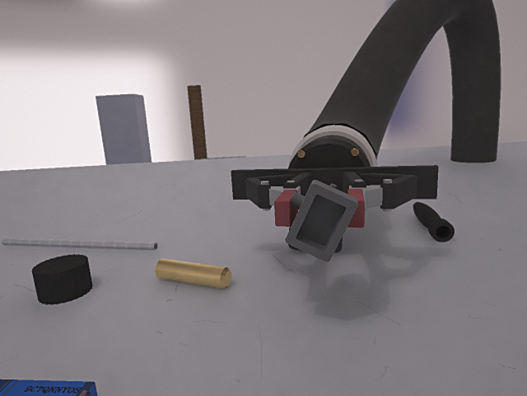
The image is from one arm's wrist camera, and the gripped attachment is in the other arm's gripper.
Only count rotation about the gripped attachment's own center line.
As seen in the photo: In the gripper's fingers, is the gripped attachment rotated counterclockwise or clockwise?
clockwise
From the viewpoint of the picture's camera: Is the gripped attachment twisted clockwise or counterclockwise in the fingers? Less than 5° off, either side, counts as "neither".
clockwise
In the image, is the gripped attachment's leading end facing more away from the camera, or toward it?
toward
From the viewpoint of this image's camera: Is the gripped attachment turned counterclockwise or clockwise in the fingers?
clockwise
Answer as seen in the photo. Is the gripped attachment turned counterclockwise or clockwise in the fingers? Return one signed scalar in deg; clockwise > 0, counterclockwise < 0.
26
